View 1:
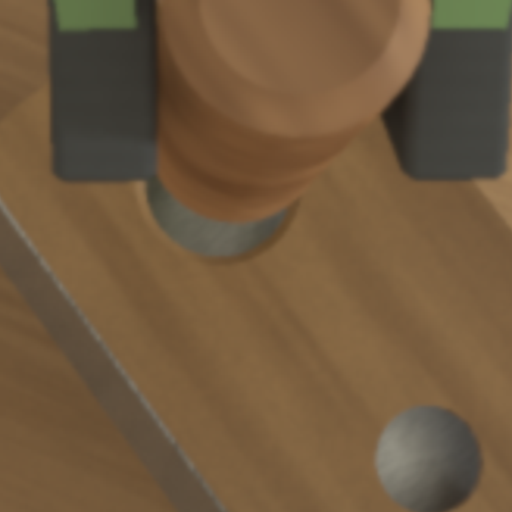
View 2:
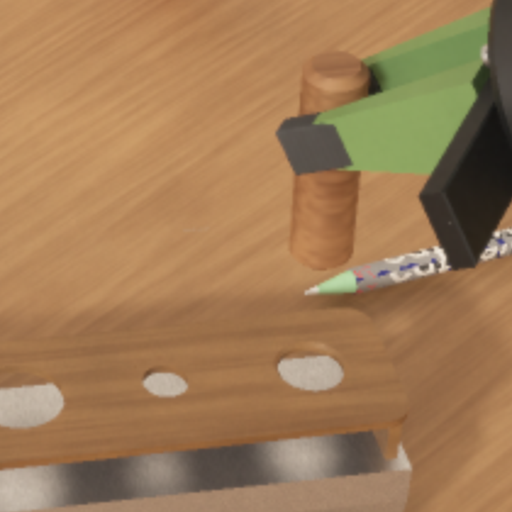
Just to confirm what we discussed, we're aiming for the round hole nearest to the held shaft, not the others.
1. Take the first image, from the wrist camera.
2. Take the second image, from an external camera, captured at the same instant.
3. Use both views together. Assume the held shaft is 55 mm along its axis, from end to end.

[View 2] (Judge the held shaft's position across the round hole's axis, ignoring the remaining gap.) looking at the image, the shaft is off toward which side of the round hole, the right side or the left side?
the left side
